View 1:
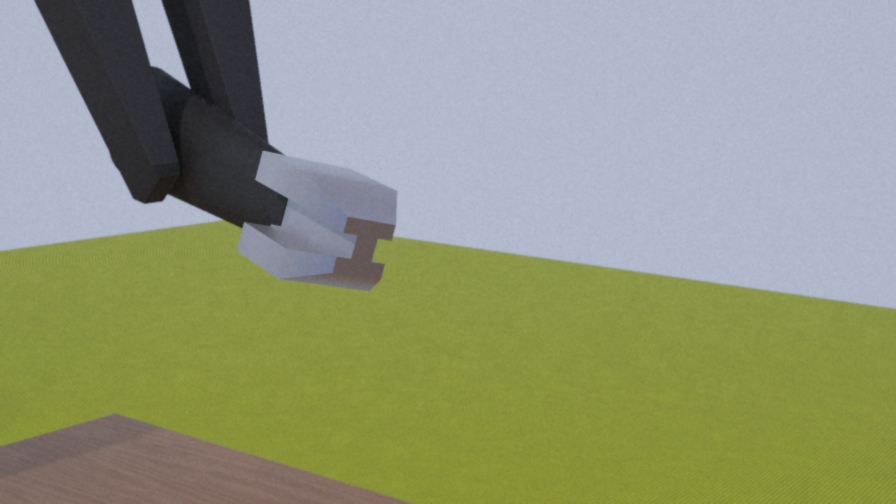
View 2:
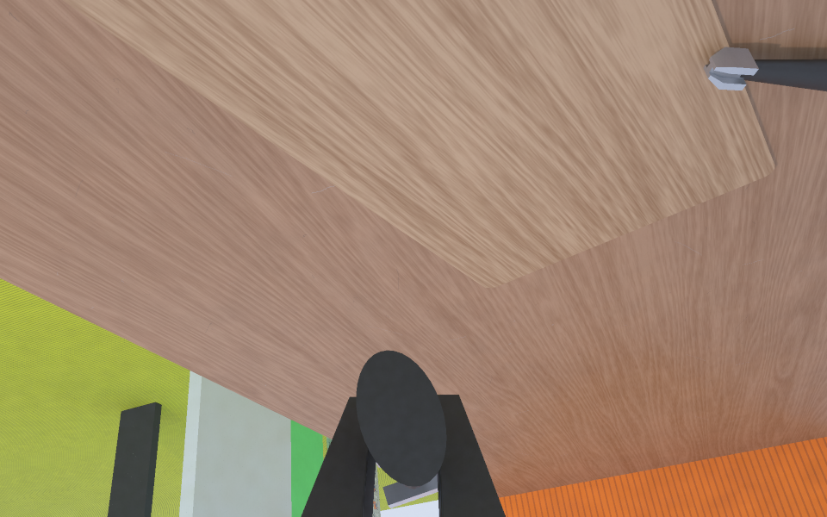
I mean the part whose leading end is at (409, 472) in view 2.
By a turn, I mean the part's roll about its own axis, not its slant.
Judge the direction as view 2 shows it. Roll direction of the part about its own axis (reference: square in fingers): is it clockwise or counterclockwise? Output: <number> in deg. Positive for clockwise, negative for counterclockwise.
-17.1
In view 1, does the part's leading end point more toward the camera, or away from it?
toward
